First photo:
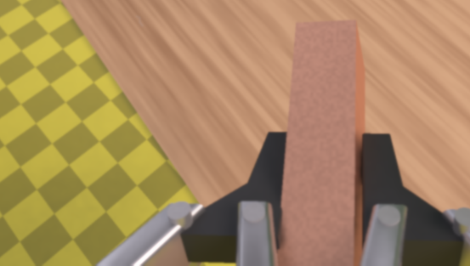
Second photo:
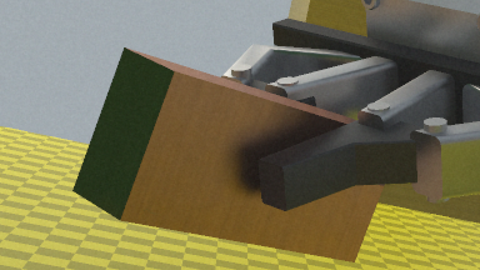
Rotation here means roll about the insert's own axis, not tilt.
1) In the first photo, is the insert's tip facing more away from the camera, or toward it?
away
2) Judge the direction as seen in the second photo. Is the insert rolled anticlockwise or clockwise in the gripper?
clockwise
